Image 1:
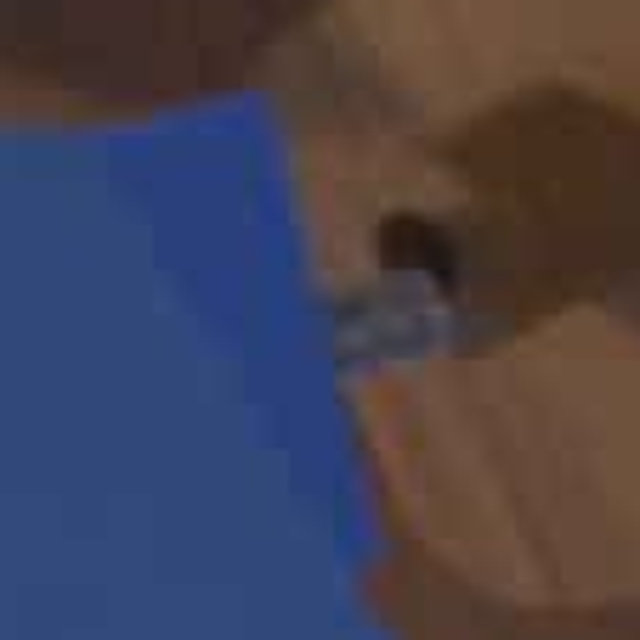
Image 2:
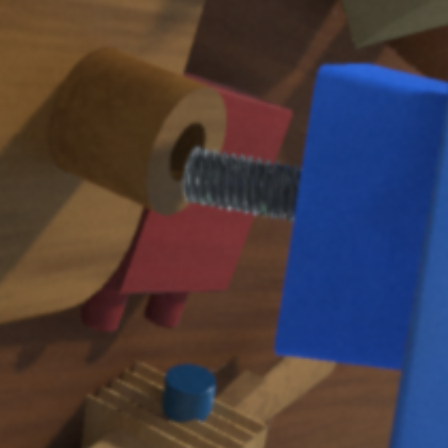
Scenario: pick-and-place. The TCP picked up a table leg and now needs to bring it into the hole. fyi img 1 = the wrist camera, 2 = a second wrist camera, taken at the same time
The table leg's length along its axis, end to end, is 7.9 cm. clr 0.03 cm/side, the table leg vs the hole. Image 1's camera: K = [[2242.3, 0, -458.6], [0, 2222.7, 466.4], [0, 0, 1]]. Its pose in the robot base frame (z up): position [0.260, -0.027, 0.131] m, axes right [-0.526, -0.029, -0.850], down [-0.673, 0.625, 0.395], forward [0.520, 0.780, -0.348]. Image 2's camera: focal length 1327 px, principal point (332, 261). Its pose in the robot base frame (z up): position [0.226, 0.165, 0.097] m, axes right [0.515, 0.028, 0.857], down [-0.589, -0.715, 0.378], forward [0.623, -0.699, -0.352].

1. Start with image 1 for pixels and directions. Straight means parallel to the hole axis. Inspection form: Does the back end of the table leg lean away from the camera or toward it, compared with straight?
The back end leans 8° away from the camera.
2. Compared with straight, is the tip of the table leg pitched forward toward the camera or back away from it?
The tip is pitched forward toward the camera.
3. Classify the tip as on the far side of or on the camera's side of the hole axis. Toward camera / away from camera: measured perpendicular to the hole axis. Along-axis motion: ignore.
camera's side
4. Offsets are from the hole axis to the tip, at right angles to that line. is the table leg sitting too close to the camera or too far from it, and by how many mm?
too close to the camera, 1.0 mm
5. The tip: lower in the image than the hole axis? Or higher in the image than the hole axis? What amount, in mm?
lower, 3.2 mm
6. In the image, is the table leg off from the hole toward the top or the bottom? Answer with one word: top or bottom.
bottom
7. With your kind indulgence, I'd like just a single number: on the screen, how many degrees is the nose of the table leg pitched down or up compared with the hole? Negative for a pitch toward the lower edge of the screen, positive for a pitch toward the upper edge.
-14°
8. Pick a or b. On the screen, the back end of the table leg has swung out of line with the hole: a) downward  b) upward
b
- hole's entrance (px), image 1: (416, 260)
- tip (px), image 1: (419, 315)
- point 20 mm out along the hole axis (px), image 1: (176, 380)
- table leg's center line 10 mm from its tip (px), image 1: (273, 345)
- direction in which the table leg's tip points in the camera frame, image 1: [0.96, -0.20, 0.18]
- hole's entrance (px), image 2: (187, 151)
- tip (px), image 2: (191, 174)
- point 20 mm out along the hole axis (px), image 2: (348, 220)
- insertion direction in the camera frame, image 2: [-0.86, -0.38, 0.35]
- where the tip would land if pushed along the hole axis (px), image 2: (169, 164)
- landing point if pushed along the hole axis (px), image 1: (452, 298)
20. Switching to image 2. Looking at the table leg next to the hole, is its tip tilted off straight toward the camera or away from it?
Its tip is tilted off toward the camera.
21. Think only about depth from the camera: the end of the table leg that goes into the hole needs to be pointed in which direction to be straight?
Away from the camera
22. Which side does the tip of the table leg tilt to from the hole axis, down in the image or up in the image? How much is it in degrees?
down, 12 degrees
